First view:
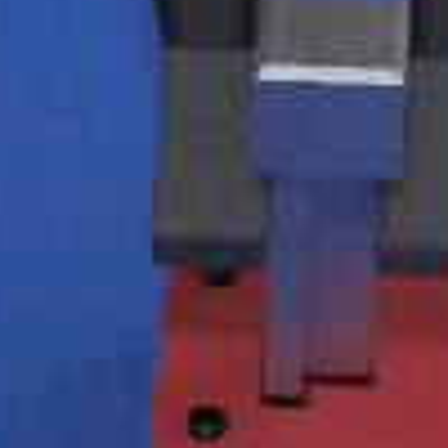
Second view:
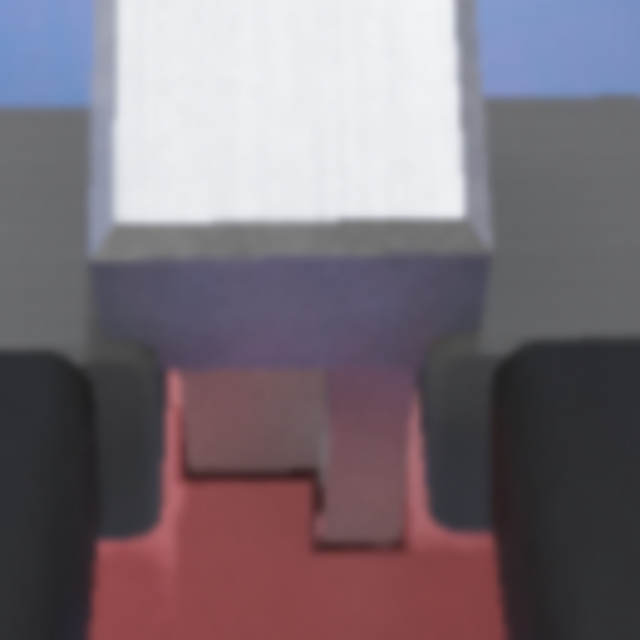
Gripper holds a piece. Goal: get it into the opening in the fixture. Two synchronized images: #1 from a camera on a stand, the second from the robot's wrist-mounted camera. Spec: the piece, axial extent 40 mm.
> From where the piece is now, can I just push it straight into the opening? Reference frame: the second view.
Yes. It's lined up and straight, so guide it straight in.
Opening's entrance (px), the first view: [318, 372]
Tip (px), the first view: [318, 369]
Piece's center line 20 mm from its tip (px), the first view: [325, 202]
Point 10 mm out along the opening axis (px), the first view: [322, 289]
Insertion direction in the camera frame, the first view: [-0.06, 0.88, 0.47]
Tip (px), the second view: [293, 445]
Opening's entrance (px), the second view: [291, 441]
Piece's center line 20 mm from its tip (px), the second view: [290, 283]
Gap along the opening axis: 0.2 mm
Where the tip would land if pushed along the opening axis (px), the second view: [293, 446]
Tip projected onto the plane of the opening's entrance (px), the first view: [318, 370]
